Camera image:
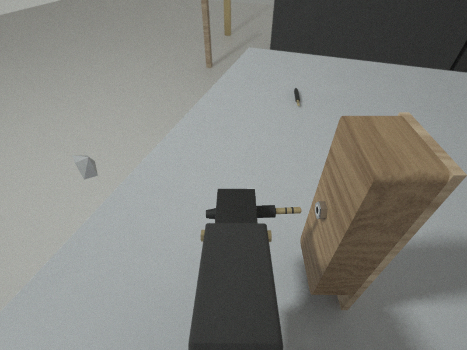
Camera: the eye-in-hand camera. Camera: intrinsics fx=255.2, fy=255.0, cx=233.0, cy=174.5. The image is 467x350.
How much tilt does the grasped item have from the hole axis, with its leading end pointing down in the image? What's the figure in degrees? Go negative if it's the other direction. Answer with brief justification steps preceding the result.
Leading end at (300, 210)
50 mm back along its center line: (207, 214)
If it were straight, that would be at (207, 209)
The difference has a component of 4.6 px down in the image
At about 1.89 px/mm, that's 4.6 / 1.89 = 2.4 mm
Its back end leans asin(2.4 / 50) = 3° that way, so its leading end points up in the image
So: -3

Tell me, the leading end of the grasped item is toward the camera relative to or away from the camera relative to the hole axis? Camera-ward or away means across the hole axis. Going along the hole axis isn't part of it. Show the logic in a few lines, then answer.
Leading end at (300, 210), hole at (317, 210)
Gap along the axis ≈ 7.8 mm
Pushed straight in, it lands at (315, 210)
Its miss has a component of 1.8 px away from the camera
Scale that way ≈ 0.59 px/mm
Offset = 1.8 / 0.59 = 3.1 mm
So: away

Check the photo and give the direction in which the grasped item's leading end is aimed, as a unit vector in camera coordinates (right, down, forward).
[1.00, -0.04, 0.02]

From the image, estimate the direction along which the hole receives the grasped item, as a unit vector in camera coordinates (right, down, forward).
[1.00, 0.01, -0.01]
